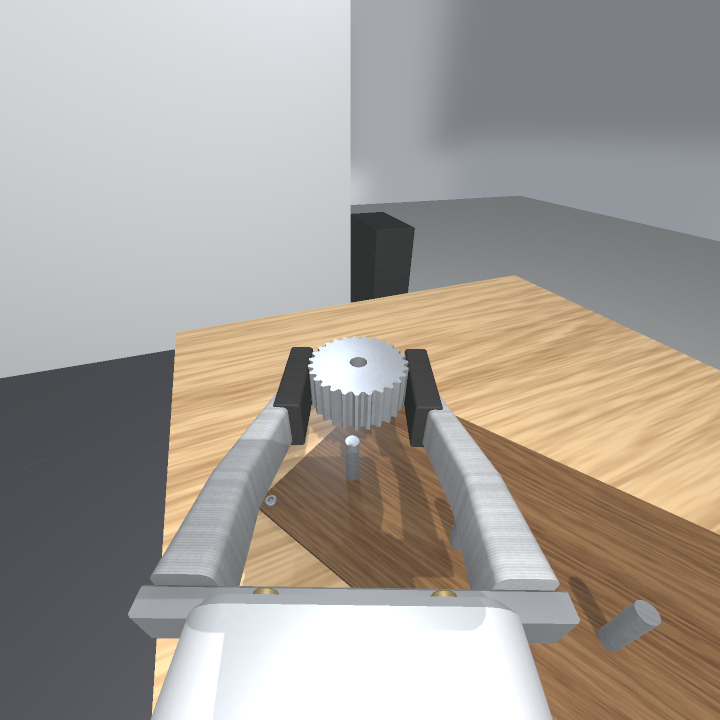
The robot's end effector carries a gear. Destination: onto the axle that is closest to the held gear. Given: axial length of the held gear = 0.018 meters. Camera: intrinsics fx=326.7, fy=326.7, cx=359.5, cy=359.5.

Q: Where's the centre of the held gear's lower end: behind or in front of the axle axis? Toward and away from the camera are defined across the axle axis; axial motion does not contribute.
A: Behind

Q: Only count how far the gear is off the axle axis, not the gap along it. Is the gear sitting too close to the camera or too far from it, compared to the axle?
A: Too far
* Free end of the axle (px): (352, 440)
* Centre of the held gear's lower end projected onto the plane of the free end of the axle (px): (357, 433)
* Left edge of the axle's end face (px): (345, 440)
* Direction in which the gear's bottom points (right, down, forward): [-0.02, 0.81, 0.58]

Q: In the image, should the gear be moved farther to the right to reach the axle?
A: No

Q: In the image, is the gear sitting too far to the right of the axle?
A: Yes
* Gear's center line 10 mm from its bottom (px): (358, 377)
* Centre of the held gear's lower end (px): (357, 395)

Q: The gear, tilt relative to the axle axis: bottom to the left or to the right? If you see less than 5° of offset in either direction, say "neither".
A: neither

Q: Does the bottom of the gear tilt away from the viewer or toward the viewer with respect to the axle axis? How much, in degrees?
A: 0°
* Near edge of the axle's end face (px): (352, 446)
